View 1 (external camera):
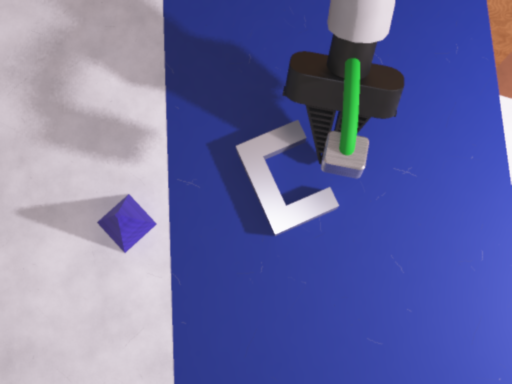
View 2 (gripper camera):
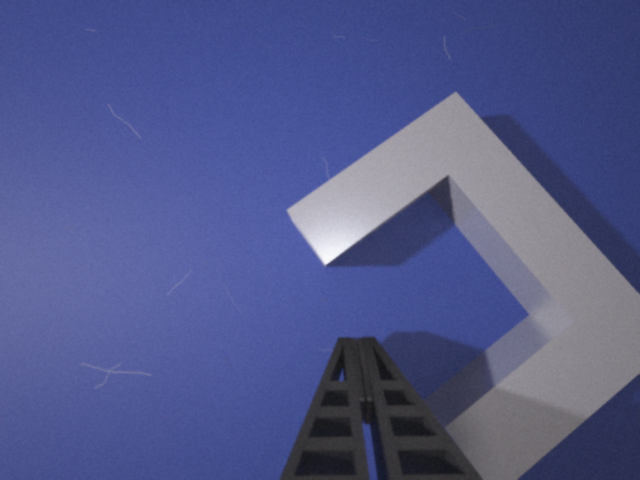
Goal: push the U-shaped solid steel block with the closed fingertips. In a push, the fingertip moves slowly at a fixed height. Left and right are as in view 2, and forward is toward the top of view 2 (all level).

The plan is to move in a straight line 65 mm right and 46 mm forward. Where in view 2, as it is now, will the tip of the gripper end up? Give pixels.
(537, 213)

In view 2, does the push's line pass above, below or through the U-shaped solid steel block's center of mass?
Through it

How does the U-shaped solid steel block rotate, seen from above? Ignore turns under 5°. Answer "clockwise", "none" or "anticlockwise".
none
